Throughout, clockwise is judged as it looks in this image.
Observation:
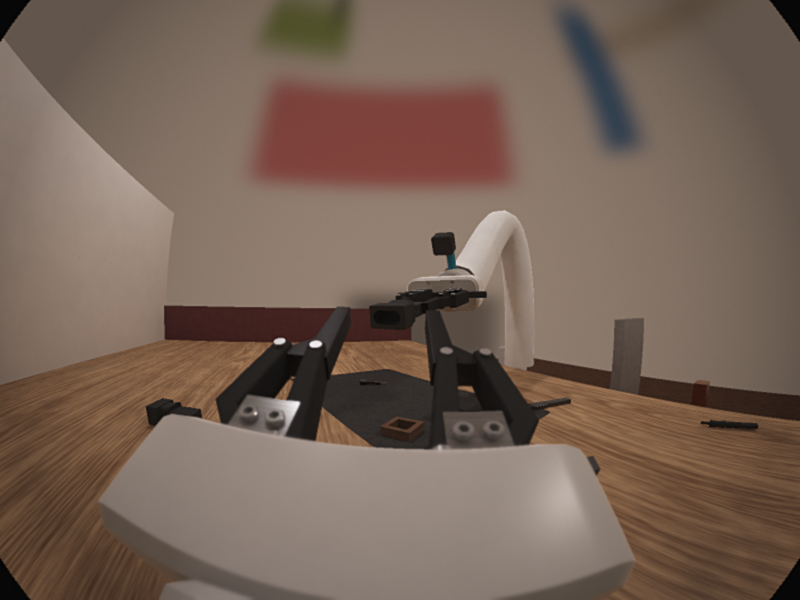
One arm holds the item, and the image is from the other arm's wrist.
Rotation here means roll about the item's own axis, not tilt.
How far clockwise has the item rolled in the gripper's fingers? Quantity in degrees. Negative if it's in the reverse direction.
0.0
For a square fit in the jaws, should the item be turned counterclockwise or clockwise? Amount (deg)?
0.0°
